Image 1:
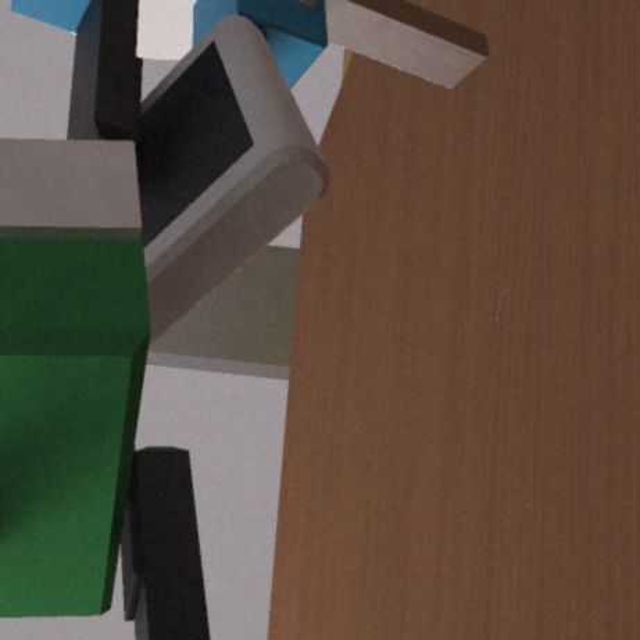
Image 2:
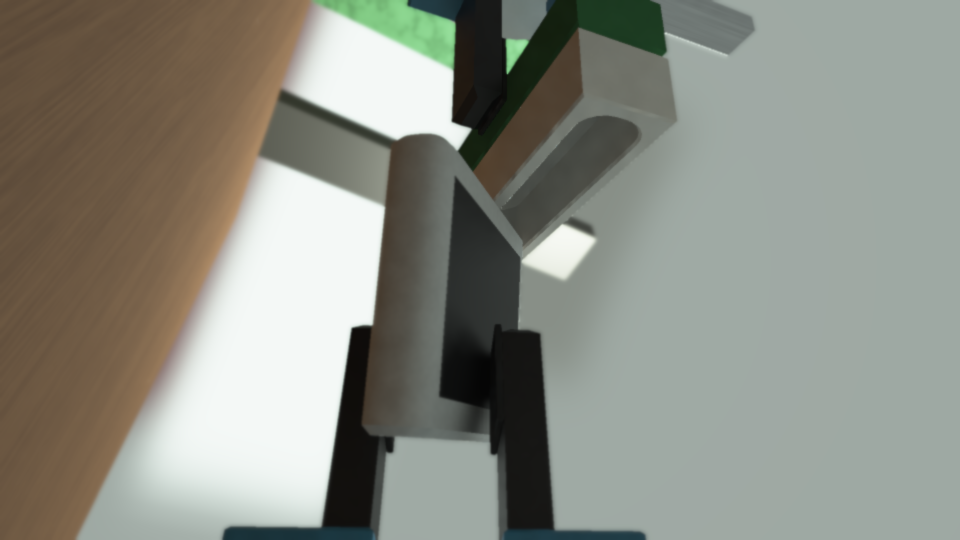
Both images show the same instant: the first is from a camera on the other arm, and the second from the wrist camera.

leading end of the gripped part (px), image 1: [169, 296]
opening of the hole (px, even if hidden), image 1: [48, 325]
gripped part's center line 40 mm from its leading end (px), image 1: [139, 140]
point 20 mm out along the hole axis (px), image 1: [49, 214]
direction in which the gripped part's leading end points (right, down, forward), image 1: [0.08, 0.67, -0.73]
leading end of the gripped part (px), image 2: [468, 197]
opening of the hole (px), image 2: [543, 199]
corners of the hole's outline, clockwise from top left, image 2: [589, 111], [650, 129], [511, 258], [466, 250]
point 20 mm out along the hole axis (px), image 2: [546, 301]
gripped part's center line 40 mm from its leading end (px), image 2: [452, 439]
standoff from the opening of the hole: 3.9 mm
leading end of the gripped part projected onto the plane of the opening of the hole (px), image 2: [469, 178]
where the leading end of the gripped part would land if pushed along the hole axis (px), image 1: [172, 319]
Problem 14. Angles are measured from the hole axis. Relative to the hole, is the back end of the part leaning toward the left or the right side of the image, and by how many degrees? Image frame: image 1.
Toward the left side, 2 degrees
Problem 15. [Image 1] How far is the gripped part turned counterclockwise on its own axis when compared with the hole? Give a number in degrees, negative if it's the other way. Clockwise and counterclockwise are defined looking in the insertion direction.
39
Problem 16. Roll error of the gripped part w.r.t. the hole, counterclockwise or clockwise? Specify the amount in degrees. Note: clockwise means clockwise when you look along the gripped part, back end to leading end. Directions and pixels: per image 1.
counterclockwise, 39 deg
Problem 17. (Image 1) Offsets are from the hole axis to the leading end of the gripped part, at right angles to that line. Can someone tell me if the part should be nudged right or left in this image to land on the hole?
It should be nudged left.
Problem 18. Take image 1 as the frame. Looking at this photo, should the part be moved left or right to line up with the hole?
It should be moved left.
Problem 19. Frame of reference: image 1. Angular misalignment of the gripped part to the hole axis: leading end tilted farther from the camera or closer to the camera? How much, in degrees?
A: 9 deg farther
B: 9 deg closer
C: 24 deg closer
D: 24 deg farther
B
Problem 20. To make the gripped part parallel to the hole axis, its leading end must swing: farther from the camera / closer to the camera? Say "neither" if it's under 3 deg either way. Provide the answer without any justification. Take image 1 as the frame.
farther
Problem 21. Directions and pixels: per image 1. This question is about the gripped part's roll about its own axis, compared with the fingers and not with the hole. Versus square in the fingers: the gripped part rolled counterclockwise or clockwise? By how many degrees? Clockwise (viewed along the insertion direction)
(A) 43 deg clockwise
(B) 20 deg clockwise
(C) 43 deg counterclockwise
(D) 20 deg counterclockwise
D
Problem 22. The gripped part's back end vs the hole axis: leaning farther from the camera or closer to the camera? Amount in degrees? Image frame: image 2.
farther, 9 deg
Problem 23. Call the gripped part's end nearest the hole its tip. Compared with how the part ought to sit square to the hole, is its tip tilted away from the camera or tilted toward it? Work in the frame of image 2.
Toward it
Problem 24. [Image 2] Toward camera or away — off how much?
7.5 mm toward the camera.
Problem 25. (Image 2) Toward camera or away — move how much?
7.5 mm away from the camera.
